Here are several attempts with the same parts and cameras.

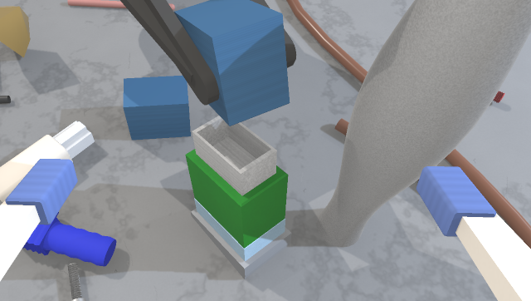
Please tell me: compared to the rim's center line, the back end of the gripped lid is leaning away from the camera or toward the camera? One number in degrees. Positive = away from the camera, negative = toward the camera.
11
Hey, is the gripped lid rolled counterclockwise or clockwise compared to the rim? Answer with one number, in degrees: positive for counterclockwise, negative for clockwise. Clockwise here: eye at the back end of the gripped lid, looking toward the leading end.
-14
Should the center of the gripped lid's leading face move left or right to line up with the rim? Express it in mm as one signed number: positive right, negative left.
-2.5
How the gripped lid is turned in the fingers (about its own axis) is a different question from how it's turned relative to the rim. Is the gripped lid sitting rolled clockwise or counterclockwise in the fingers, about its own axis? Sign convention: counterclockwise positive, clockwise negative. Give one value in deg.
-7
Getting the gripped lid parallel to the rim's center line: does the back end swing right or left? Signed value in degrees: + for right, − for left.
6

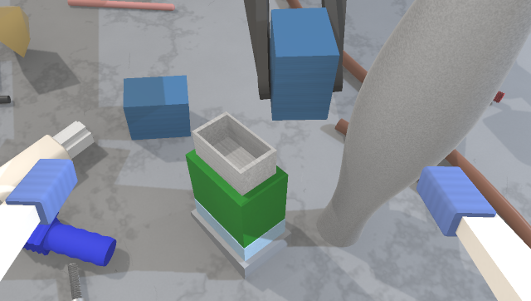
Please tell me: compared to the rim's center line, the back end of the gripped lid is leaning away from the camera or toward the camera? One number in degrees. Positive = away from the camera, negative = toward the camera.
2
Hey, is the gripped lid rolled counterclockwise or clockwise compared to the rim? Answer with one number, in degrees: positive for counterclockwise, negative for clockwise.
-40
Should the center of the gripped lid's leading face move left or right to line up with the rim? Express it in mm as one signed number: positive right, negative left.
-21.8
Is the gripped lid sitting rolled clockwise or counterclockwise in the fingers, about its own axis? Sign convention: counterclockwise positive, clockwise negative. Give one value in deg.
3
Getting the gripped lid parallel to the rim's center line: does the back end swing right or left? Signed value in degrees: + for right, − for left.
-2

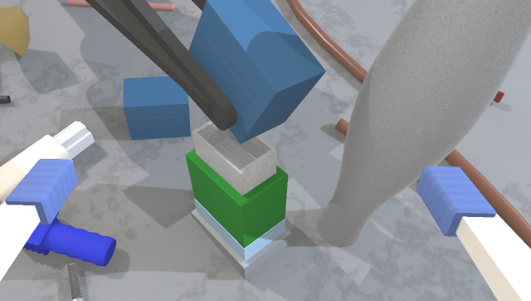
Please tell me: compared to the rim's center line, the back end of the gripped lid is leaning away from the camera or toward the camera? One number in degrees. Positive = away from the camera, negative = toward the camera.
-15
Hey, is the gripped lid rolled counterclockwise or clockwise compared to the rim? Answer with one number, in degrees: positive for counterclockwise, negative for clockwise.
0
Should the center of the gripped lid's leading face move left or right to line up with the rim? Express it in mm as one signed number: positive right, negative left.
-1.6
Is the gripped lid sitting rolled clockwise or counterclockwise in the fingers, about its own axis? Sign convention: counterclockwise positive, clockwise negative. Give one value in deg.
-2
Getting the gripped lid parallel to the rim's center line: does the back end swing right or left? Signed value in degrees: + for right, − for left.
-23

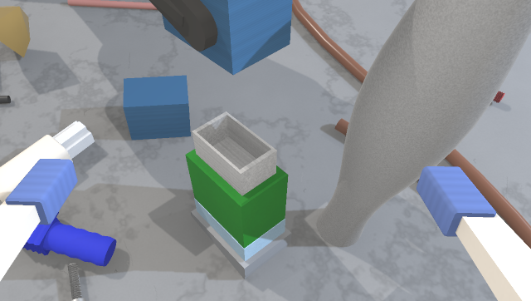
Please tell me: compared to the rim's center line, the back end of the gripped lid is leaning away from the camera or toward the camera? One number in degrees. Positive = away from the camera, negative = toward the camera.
0
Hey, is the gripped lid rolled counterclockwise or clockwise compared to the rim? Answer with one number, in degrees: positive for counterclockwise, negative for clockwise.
0
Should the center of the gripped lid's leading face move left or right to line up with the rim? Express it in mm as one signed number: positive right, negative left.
0.0
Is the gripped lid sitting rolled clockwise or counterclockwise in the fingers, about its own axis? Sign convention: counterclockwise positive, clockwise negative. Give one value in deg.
0
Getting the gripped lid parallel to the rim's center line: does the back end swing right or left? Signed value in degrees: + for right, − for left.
0

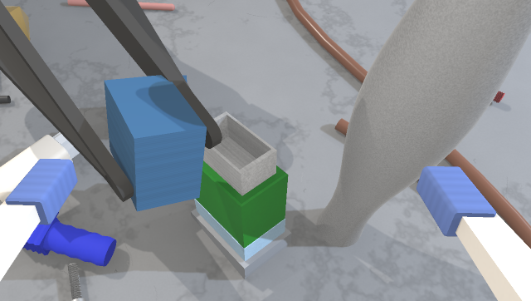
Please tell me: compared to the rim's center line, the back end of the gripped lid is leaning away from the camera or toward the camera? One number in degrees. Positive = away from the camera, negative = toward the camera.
8
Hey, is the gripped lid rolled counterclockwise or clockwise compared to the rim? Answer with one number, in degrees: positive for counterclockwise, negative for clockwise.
-13
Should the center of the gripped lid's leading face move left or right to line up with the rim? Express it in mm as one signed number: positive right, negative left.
27.4
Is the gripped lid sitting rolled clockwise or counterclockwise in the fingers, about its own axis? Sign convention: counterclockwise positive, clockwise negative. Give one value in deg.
-13
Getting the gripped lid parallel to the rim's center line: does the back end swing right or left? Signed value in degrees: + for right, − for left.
-13

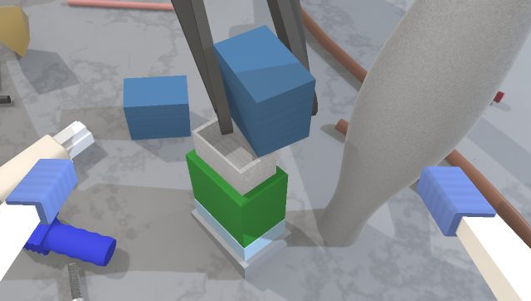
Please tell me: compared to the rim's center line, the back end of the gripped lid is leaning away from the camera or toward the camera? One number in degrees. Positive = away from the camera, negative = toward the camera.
-5
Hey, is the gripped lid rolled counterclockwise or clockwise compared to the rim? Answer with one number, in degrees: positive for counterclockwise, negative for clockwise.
-14
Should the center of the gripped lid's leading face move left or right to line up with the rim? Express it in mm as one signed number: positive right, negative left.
-10.4
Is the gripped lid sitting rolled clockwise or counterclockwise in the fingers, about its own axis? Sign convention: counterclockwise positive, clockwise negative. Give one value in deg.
13
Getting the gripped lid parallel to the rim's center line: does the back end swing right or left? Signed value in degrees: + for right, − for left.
1
